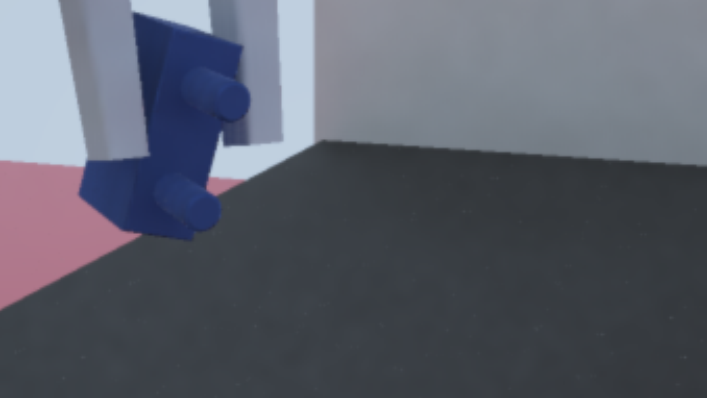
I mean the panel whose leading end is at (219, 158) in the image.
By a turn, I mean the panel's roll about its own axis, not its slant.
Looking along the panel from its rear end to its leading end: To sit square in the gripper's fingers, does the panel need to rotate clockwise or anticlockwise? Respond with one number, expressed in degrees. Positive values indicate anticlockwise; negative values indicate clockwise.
-16
